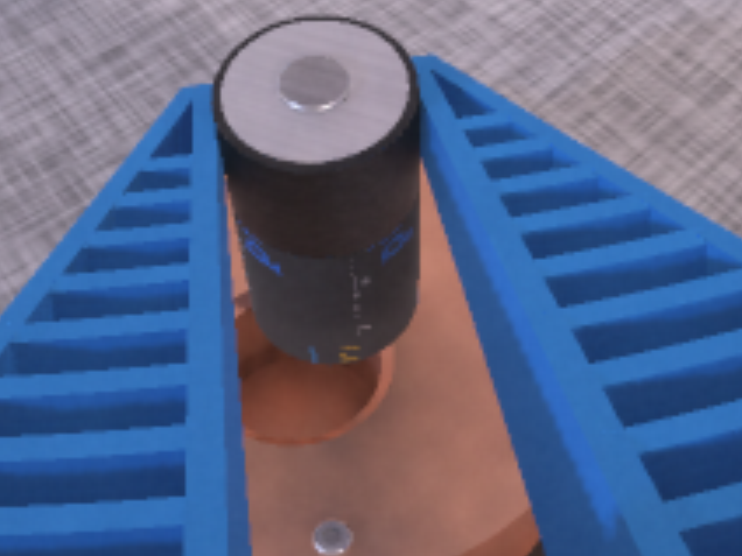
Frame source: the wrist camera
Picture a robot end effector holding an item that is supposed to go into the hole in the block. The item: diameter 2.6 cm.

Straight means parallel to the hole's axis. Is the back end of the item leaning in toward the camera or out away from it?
toward
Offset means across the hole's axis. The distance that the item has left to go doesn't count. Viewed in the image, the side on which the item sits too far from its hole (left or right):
Right
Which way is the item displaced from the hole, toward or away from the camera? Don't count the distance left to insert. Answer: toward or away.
away
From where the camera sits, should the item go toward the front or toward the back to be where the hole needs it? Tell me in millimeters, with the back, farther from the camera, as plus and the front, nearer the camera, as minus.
-7 mm
